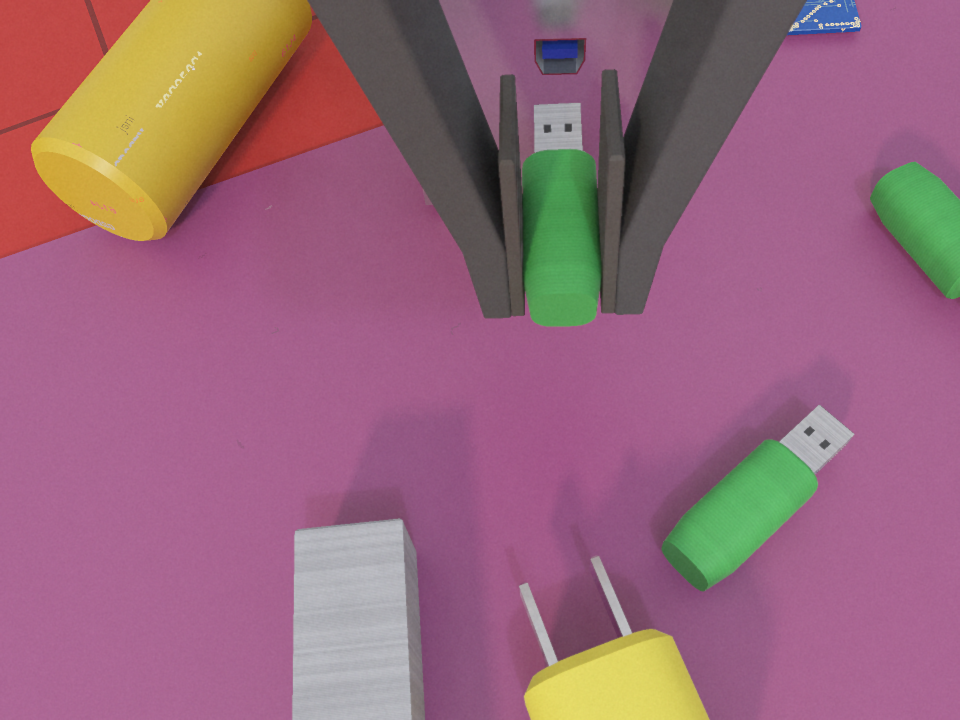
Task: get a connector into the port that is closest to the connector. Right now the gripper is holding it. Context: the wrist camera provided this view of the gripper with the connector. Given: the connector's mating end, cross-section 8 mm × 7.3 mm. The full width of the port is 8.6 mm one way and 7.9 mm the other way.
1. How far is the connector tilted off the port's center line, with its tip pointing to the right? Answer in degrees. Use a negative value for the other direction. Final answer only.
-1
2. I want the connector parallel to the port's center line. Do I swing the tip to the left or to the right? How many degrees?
Right, 1°
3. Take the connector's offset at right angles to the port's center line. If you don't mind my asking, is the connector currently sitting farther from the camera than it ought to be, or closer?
farther
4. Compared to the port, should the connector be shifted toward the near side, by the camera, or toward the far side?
Toward the near side, 1.7 mm.
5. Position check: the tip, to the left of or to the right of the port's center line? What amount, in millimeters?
Left, 0.5 mm
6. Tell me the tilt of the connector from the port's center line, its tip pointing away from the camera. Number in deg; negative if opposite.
-1
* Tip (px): (557, 117)
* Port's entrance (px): (559, 56)
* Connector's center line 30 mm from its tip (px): (561, 259)
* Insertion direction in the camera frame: [0.04, -0.88, 0.47]
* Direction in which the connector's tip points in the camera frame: [0.01, -0.89, 0.46]
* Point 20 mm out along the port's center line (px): (560, 141)
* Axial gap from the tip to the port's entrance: 12.9 mm
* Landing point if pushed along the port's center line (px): (556, 64)
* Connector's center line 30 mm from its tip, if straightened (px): (557, 257)
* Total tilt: 2°
